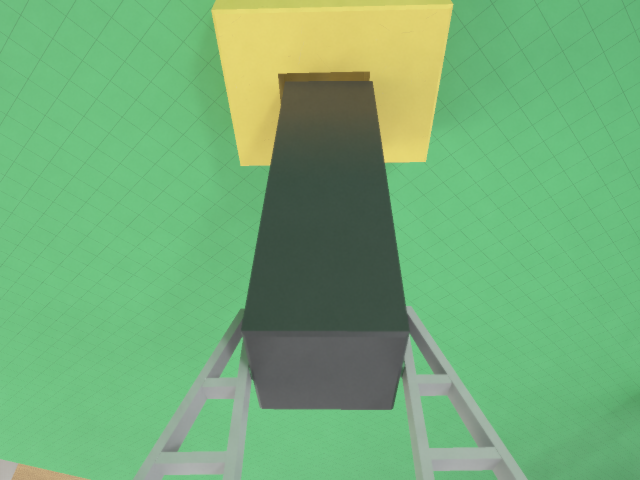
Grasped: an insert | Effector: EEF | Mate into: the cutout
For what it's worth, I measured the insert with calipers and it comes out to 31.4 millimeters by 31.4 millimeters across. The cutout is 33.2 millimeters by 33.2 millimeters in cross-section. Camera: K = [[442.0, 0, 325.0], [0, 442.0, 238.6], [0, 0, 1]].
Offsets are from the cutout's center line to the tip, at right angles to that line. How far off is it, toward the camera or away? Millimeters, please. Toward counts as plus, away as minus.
-1 mm
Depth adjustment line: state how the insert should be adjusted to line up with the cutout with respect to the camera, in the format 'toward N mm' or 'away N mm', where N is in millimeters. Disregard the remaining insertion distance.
toward 1 mm
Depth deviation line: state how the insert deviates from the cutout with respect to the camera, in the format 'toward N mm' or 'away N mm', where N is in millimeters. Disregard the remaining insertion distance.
away 1 mm
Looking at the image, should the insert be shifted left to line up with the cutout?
Yes
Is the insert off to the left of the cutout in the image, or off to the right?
It's off to the right.
